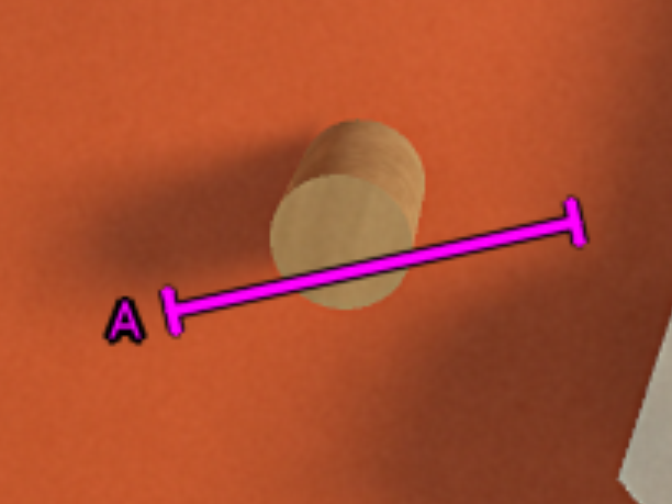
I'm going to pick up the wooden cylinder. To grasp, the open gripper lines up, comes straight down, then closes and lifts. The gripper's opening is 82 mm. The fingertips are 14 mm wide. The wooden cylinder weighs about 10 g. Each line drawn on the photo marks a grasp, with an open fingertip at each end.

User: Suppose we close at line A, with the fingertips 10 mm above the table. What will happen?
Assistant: It's held firmly, and lifts cleanly.
